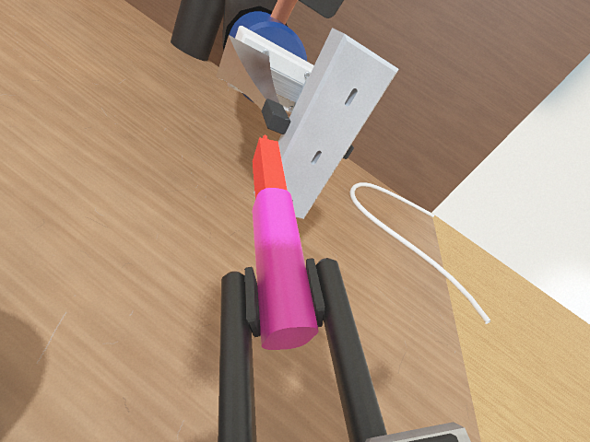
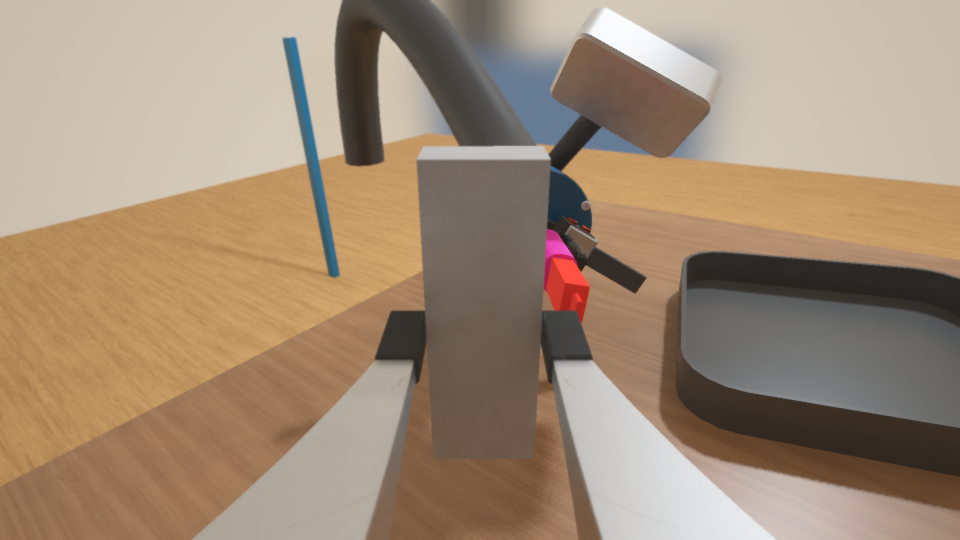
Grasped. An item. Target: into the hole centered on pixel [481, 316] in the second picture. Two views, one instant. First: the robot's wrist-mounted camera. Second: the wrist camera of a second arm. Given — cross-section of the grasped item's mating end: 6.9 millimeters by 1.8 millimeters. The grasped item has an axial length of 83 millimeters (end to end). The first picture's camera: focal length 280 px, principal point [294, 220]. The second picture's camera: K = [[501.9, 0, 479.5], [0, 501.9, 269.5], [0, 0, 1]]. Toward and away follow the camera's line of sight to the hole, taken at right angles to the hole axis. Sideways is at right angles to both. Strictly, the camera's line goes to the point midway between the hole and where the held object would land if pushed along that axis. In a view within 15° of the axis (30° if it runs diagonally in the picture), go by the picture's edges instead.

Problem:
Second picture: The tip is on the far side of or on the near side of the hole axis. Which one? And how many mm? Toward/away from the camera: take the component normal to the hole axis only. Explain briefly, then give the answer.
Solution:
The second picture: tip at [578, 311], hole at [481, 316]
The first picture: tip at [263, 141], hole at [316, 157]
Let g be the gap along the axis, d the offset away from the second picture's camera, and s the offset to the right in the second picture
s ≈ 27.5 mm
In the second picture it looks 1.5 mm out along the axis: 0.5 g - 0.85 d + 0.17 s = 1.5
In the first picture it looks -17.4 mm out along the axis: 0.56 g + 0.34 d - 0.76 s = -17.4
Solving: g = 2.9 mm, d = 5.5 mm
=> 5.5 mm to the far side

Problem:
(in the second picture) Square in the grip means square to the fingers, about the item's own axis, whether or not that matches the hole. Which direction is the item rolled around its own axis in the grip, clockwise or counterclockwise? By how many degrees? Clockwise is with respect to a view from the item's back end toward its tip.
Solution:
22 deg clockwise

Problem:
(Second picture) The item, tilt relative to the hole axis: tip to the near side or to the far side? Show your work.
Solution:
Tip at [578, 311]
50 mm back along its center line: [554, 265]
If it were straight, that would be at [555, 246]
The difference has a component of 17.8 px to the far side
At about 2.38 px/mm, that's 17.8 / 2.38 = 7.5 mm
Its back end leans asin(7.5 / 50) = 9° that way, so its tip points to the near side
=> Near side

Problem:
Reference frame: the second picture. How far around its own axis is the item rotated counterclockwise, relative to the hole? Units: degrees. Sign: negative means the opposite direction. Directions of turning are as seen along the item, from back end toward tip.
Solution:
9

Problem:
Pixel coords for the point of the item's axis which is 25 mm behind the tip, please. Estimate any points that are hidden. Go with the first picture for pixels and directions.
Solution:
[268, 180]

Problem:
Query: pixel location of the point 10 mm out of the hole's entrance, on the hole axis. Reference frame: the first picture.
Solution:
[322, 168]

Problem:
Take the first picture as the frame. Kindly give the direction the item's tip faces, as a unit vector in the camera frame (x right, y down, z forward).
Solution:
[-0.15, -0.76, 0.64]

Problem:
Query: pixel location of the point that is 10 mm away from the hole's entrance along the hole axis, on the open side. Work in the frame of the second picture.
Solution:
[481, 299]

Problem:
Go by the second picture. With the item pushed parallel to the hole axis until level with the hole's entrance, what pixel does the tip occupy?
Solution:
[579, 317]

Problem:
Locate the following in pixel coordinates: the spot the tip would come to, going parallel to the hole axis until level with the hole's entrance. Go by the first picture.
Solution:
[262, 138]
